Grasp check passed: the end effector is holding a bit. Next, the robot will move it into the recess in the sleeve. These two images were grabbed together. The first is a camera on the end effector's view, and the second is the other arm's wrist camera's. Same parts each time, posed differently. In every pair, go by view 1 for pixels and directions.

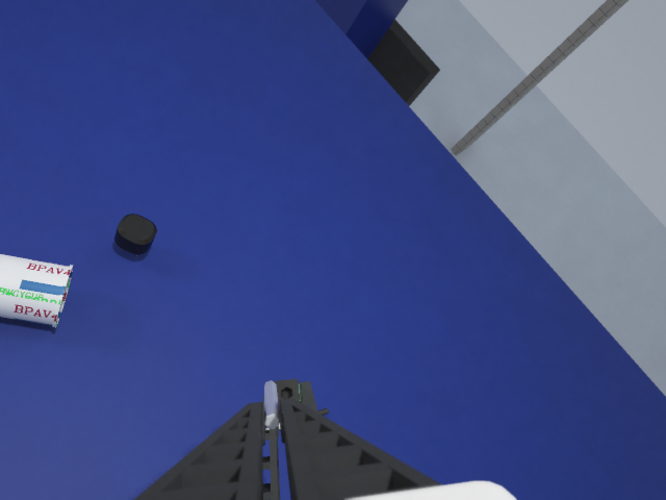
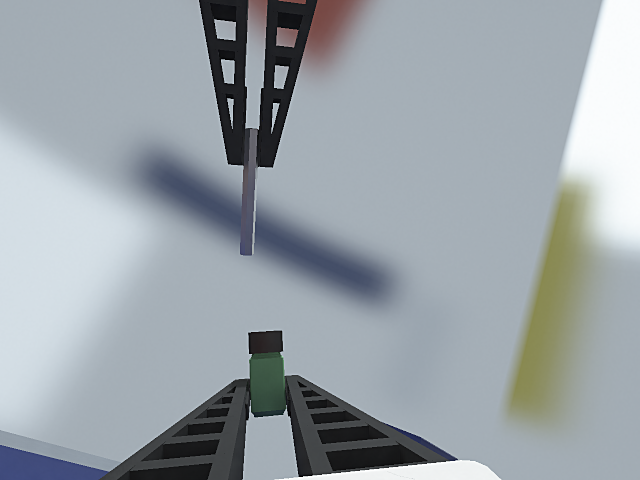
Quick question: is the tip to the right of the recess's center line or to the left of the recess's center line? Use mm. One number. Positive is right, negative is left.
-5.5
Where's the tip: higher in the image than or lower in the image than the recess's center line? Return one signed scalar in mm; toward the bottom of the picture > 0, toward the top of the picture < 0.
1.1
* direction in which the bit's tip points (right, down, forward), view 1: [-0.15, 0.02, 0.99]

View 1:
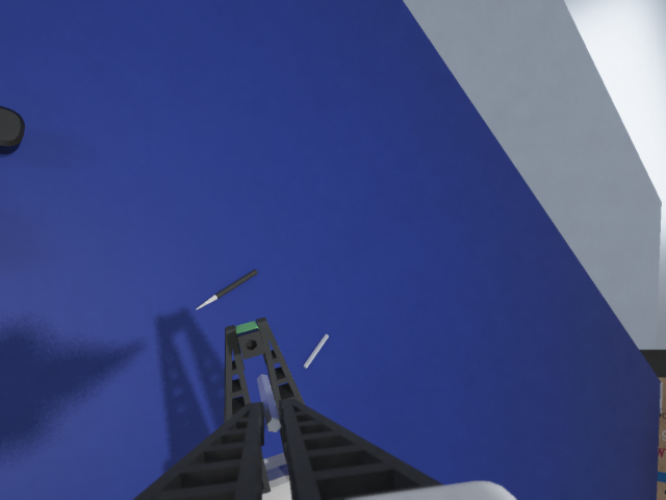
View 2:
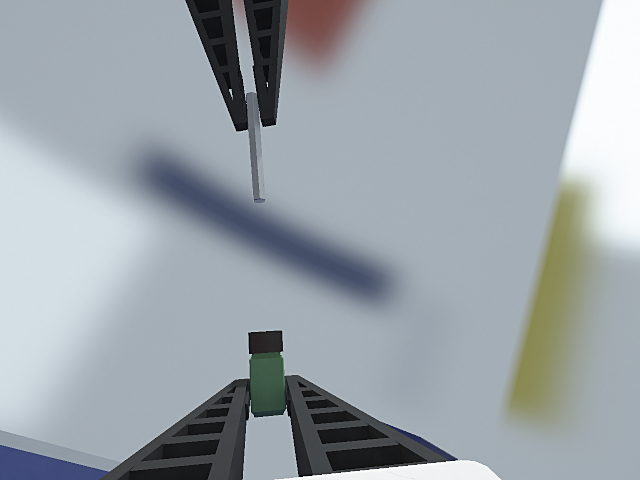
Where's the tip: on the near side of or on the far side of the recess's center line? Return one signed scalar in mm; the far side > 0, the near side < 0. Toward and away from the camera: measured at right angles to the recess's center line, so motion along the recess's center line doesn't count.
2.0
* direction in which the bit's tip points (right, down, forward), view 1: [-0.23, -0.07, 0.97]

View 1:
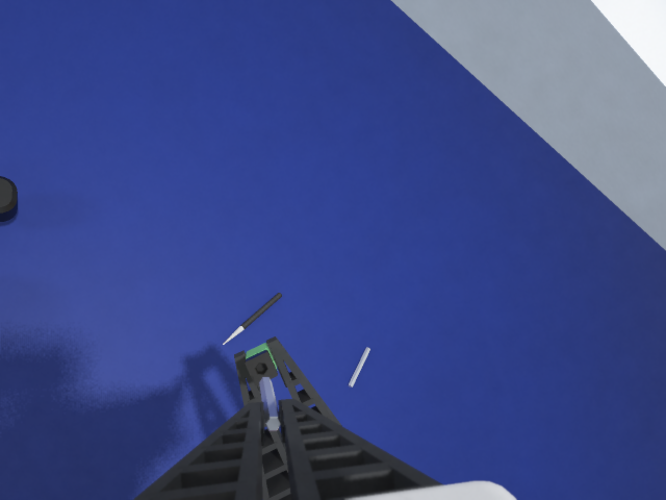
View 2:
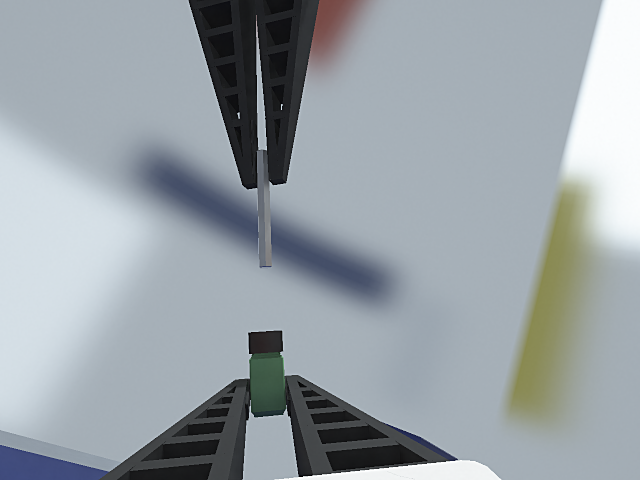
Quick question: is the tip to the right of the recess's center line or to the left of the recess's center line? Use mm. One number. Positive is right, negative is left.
1.5
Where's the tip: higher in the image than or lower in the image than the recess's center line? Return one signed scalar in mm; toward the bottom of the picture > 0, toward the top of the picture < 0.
0.3
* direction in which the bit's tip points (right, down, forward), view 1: [-0.20, -0.03, 0.98]

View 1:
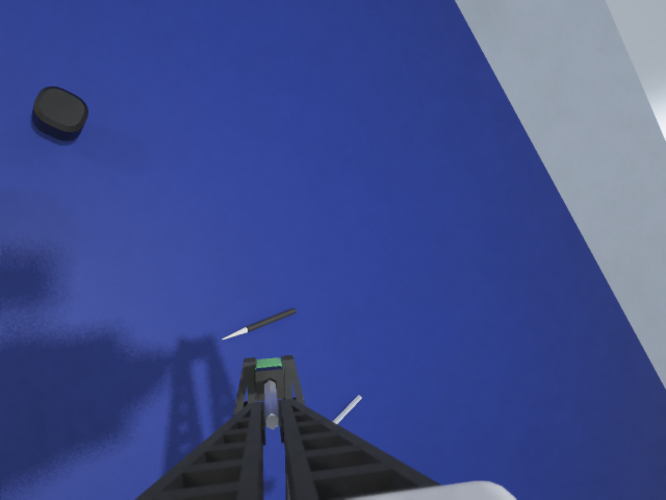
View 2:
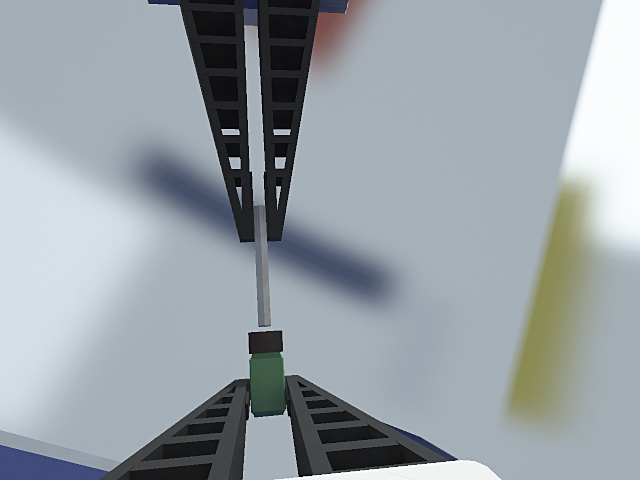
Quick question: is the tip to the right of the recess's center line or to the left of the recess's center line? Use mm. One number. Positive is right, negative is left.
0.0
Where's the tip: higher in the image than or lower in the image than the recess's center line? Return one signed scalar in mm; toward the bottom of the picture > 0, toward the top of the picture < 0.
0.0
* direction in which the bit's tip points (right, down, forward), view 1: [-0.15, 0.02, 0.99]

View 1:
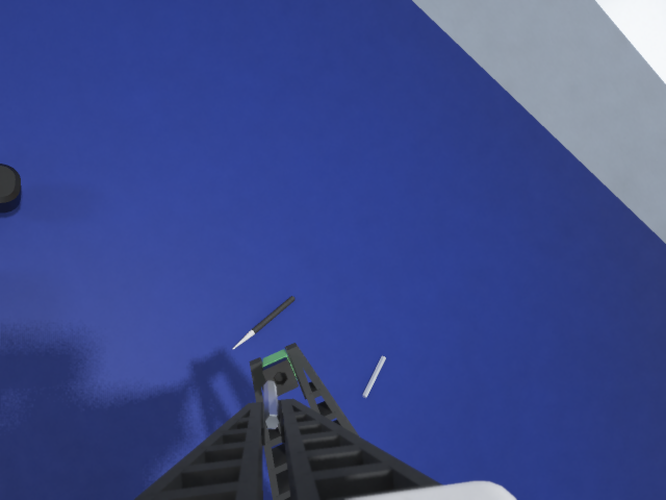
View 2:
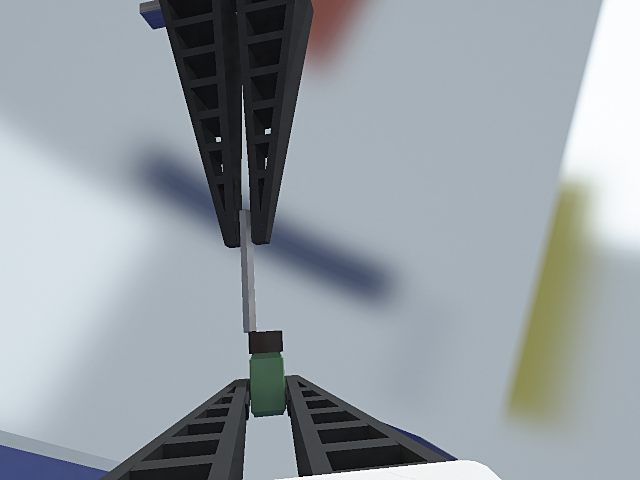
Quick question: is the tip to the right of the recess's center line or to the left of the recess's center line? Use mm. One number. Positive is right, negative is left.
-4.7
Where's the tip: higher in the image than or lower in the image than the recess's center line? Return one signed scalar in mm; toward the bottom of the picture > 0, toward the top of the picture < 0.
2.9
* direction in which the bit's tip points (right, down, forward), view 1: [-0.15, 0.02, 0.99]
